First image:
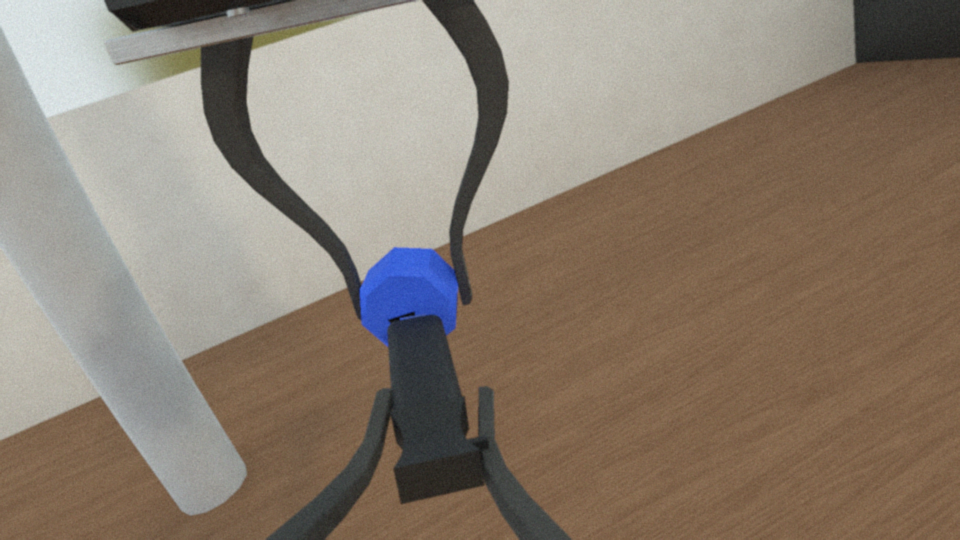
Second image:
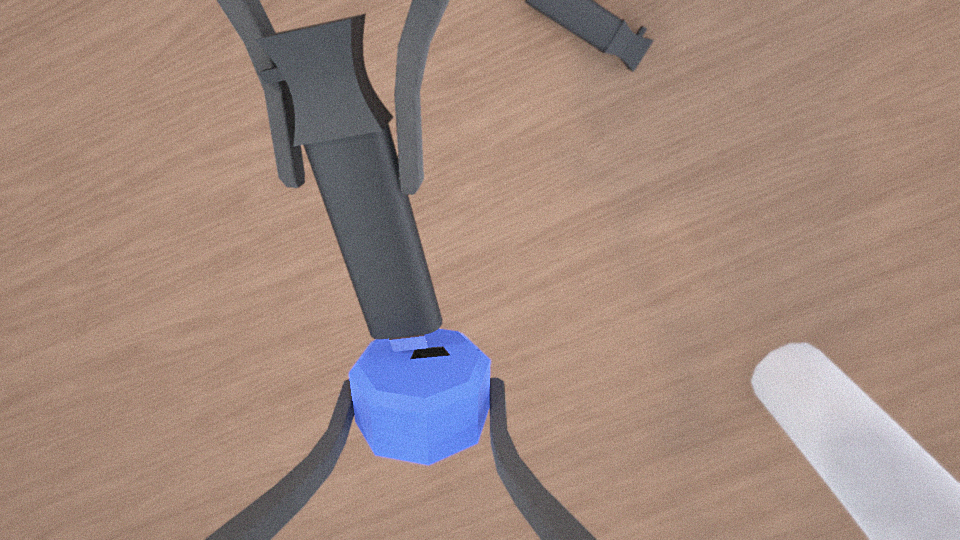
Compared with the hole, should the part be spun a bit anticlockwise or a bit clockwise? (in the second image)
anticlockwise
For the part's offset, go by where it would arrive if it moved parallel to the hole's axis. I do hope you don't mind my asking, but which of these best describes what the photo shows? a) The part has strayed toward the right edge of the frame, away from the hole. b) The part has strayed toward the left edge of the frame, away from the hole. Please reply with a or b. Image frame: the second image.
b
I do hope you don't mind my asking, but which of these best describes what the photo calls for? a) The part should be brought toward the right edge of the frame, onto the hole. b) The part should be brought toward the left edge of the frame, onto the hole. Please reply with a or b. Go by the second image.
a
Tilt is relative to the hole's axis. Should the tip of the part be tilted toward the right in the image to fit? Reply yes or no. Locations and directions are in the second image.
no
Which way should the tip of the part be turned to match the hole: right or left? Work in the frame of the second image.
Left
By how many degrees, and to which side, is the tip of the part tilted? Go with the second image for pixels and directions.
11° to the right
